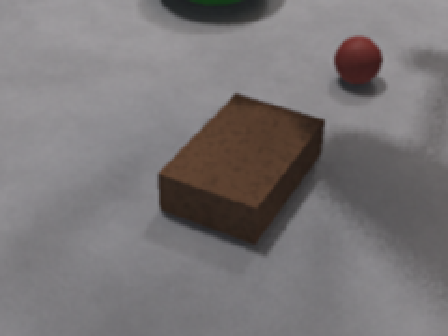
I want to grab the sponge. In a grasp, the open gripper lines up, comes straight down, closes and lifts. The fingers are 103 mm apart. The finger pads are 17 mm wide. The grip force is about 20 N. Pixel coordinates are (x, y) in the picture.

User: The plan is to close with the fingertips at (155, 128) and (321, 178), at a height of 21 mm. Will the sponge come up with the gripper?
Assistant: Yes.
